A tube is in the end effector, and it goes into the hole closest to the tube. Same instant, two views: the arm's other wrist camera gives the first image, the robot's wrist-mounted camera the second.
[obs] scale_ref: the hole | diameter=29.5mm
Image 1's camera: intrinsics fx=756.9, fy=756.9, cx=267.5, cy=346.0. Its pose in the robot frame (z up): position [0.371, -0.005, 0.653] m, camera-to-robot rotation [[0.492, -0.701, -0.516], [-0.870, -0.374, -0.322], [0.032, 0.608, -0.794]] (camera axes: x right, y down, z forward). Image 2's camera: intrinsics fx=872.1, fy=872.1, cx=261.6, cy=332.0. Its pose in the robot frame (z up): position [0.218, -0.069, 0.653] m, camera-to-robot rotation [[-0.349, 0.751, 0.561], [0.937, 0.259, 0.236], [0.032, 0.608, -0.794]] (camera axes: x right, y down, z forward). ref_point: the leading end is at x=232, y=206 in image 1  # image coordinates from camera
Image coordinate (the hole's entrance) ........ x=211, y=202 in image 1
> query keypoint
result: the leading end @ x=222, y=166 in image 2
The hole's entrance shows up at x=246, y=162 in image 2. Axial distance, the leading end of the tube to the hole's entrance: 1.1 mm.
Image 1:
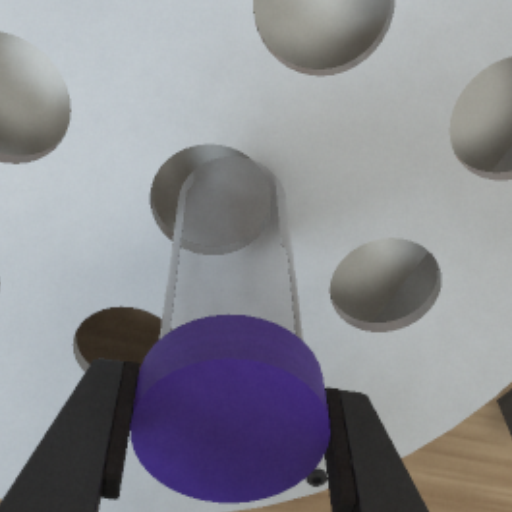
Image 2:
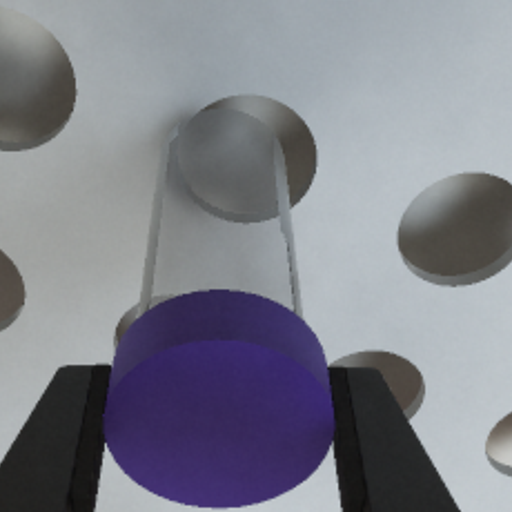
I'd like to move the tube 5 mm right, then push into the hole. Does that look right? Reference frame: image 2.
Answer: Yes. It's already straight, so go ahead.
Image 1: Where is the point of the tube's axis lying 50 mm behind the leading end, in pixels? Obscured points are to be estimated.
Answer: x=231, y=328
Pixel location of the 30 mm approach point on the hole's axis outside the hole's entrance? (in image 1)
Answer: x=207, y=267
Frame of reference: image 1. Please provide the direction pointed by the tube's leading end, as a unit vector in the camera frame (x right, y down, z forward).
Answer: [-0.03, -0.61, 0.79]
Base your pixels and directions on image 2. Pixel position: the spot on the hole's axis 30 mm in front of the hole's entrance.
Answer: x=250, y=236
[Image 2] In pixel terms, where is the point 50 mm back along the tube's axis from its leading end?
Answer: x=220, y=306
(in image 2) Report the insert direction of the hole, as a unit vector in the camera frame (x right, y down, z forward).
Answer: [-0.03, -0.61, 0.79]
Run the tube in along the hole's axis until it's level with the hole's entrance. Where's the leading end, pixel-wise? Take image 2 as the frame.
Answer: x=222, y=163
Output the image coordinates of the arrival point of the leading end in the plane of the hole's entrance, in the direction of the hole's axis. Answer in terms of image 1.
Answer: x=233, y=204
